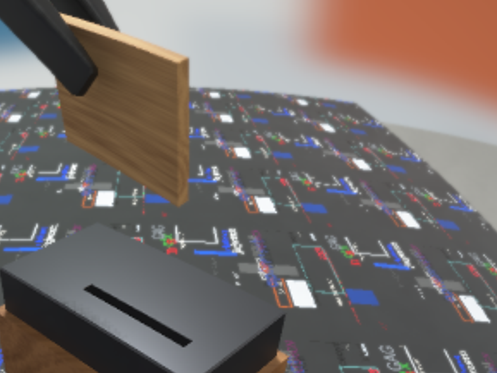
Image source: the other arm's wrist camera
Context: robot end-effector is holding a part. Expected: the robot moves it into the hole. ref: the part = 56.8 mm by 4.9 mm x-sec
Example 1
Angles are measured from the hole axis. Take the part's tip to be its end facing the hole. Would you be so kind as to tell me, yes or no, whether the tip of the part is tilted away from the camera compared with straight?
Yes

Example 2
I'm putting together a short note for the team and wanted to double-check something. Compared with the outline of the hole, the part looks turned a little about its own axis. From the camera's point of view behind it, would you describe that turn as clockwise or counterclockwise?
Clockwise

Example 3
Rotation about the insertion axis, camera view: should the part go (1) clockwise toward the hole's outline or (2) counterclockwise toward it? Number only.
2

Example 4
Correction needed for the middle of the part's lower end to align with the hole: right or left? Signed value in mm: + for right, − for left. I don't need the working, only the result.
4.0

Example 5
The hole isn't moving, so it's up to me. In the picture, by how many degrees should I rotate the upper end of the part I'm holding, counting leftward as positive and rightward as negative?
-3.2°

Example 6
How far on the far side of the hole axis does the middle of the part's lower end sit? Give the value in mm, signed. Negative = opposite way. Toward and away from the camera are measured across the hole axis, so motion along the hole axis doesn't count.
1.3

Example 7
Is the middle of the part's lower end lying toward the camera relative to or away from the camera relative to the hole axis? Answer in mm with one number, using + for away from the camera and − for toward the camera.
1.3
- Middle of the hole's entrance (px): x=134, y=313
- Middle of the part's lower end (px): x=123, y=167
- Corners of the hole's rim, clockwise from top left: x=82, y=288, x=91, y=284, x=192, y=341, x=183, y=347
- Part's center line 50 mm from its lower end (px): x=110, y=40

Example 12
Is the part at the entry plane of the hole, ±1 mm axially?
No
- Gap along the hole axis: 62.6 mm
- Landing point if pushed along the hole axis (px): x=124, y=311
